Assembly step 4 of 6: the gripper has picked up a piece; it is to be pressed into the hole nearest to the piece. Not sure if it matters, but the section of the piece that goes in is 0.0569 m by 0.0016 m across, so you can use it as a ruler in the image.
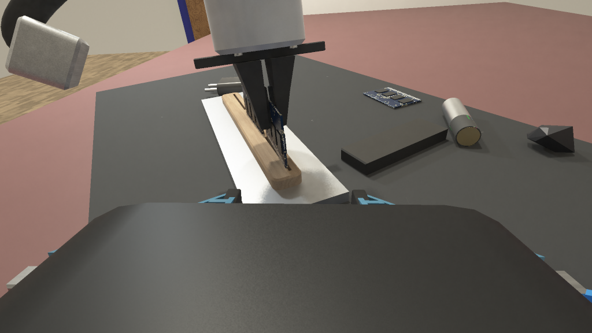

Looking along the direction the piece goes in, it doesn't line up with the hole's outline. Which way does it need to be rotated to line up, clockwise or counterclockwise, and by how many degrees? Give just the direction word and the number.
counterclockwise 4
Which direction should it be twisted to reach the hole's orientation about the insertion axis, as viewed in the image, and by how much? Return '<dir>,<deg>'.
counterclockwise,4
